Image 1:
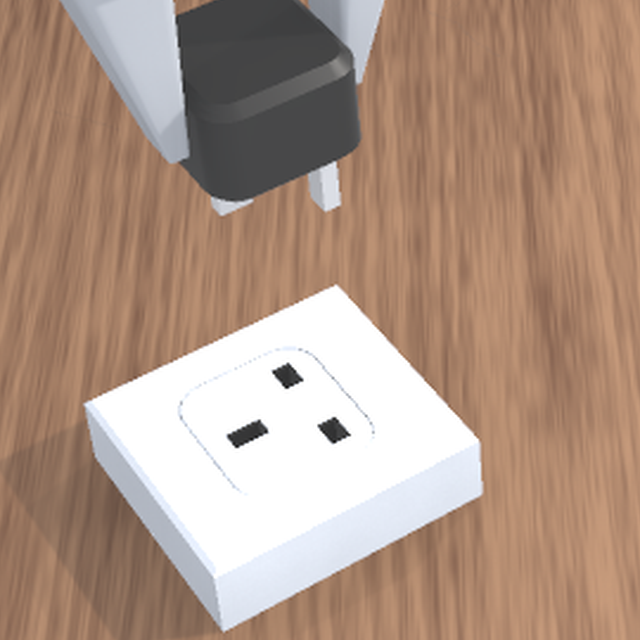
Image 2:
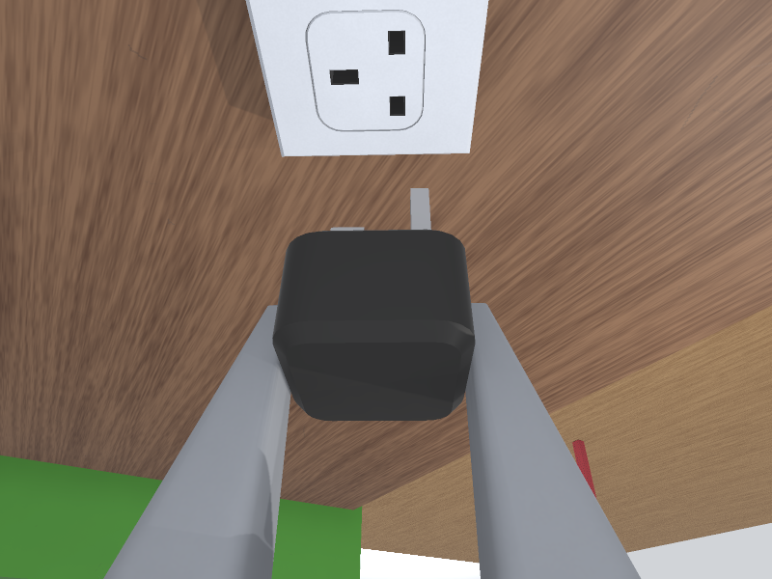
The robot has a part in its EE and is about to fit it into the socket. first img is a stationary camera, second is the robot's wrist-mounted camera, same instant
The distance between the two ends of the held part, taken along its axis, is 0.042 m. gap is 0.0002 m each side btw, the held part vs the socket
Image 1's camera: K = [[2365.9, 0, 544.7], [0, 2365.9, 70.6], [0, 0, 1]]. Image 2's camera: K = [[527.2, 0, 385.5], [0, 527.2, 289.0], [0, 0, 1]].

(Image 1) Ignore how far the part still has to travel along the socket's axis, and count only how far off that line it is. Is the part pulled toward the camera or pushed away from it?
pushed
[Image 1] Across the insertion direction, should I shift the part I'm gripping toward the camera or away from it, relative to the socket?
I should shift it toward the camera.
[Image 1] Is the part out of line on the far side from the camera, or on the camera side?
On the far side from the camera, 2.4 mm.
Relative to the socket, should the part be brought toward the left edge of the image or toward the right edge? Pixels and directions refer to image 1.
It should be brought toward the left edge.
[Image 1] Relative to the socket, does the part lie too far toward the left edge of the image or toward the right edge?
It lies too far toward the right edge.
